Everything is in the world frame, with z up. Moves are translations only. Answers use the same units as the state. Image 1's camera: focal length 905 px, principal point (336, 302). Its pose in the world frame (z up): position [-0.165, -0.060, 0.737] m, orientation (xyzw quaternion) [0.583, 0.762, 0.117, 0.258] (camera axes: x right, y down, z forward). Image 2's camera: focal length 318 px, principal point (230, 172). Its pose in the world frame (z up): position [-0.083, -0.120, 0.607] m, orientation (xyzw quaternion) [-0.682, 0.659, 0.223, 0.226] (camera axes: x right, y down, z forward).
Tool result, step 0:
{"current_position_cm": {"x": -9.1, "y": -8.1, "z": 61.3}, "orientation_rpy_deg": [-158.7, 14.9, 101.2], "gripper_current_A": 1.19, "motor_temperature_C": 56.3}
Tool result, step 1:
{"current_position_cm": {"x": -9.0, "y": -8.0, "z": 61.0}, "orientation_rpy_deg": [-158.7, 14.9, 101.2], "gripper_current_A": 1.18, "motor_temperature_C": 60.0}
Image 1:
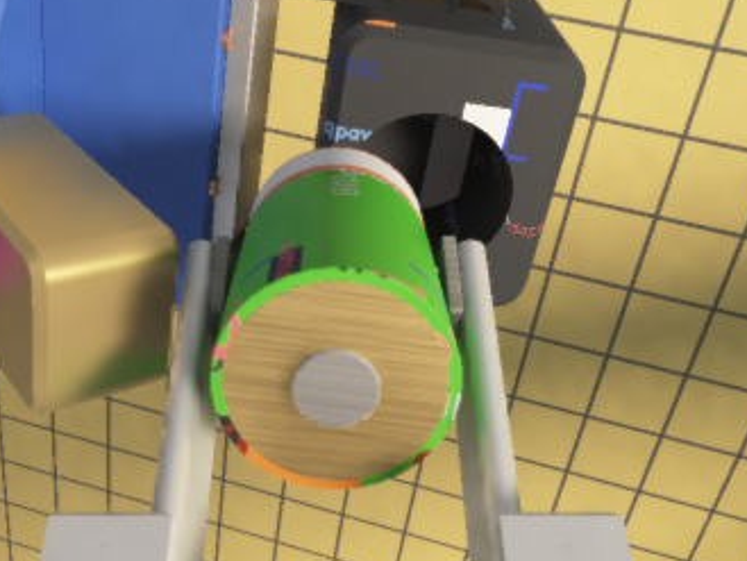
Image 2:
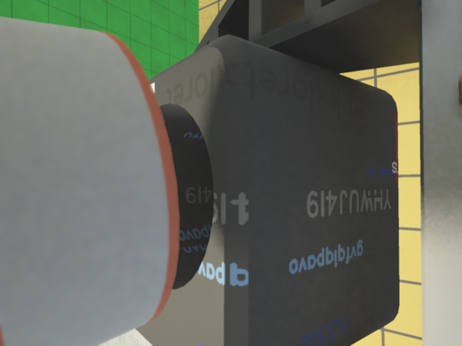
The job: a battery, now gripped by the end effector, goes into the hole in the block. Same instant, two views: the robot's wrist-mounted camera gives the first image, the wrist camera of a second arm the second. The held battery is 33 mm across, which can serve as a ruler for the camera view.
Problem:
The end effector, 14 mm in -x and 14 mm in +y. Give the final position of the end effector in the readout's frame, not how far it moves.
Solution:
{"x": -10.4, "y": -6.6, "z": 61.0}

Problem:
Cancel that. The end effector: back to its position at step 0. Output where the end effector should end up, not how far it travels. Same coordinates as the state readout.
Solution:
{"x": -9.1, "y": -8.1, "z": 61.3}
